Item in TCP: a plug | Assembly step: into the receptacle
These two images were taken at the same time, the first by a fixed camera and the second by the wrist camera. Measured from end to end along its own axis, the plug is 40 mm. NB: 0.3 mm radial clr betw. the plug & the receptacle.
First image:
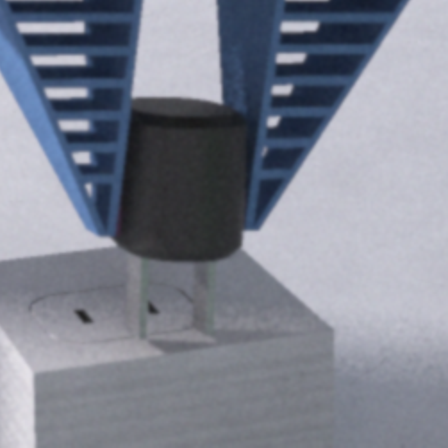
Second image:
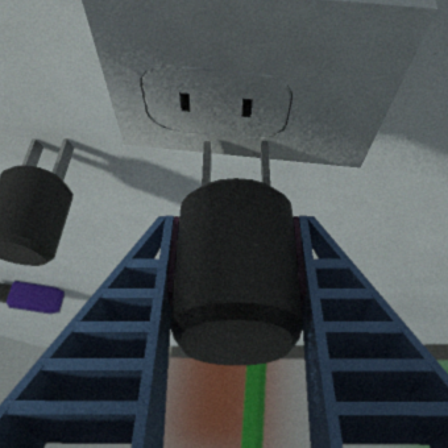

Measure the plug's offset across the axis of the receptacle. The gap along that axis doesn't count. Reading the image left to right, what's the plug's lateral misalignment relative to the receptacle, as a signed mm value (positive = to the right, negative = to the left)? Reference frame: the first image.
+9.4 mm

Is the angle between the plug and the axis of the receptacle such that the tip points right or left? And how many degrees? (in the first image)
left, 3°

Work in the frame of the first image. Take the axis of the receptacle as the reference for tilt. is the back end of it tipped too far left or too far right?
right

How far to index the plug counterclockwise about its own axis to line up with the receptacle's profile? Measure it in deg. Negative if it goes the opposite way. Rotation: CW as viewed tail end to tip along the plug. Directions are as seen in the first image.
-2

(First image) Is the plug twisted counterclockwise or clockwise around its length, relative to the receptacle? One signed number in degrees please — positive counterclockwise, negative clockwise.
2

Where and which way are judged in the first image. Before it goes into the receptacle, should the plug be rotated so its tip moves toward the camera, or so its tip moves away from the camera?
It should be rotated so its tip moves away from the camera.

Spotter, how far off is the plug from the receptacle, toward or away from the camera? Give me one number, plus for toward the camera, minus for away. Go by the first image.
+12.8 mm

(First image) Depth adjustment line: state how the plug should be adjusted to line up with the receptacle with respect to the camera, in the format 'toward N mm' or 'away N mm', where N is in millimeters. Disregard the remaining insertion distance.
away 12.8 mm
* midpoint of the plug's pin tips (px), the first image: (169, 334)
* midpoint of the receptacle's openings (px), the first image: (116, 311)
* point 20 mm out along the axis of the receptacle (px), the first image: (115, 207)
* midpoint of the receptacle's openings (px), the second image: (215, 105)
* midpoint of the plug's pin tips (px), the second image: (236, 148)
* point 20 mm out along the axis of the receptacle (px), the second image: (202, 198)
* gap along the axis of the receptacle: 1.1 mm
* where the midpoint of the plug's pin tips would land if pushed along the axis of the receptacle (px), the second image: (236, 144)
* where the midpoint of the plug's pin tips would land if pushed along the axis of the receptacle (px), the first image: (169, 340)
